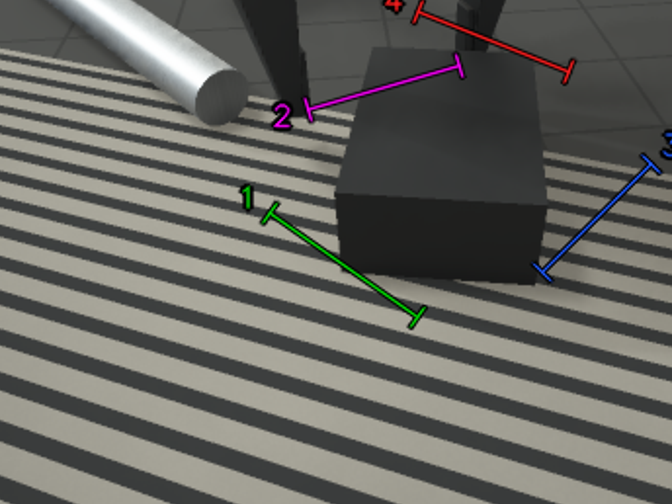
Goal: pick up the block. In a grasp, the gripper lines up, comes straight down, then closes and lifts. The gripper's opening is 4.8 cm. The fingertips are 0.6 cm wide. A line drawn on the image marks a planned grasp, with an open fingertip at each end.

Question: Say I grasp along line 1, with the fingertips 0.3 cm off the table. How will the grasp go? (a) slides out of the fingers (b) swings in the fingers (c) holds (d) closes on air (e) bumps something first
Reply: a
